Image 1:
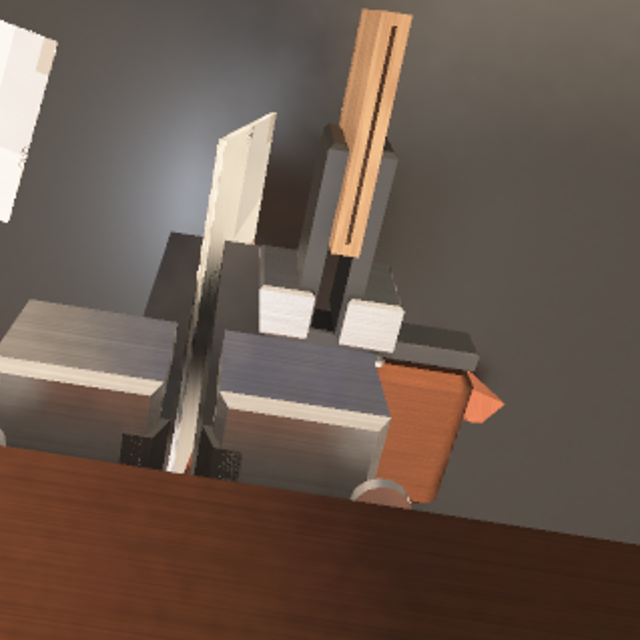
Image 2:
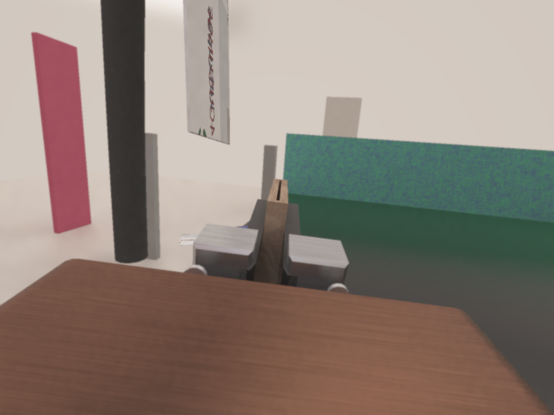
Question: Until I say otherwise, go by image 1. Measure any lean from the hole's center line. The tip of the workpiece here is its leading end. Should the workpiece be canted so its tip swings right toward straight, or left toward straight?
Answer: Left
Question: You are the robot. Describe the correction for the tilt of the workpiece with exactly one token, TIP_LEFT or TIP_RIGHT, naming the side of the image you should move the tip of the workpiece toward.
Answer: TIP_LEFT
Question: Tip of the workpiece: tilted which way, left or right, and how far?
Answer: 6° to the right
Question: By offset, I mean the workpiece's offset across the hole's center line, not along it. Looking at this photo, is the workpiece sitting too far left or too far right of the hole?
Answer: It's sitting too far left.
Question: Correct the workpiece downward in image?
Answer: No
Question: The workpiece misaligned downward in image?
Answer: Yes
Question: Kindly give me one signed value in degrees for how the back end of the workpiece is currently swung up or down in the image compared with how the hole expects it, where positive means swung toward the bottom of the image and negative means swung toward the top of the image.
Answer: -5°
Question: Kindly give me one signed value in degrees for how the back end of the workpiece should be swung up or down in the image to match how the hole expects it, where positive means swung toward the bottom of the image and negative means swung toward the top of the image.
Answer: +5°
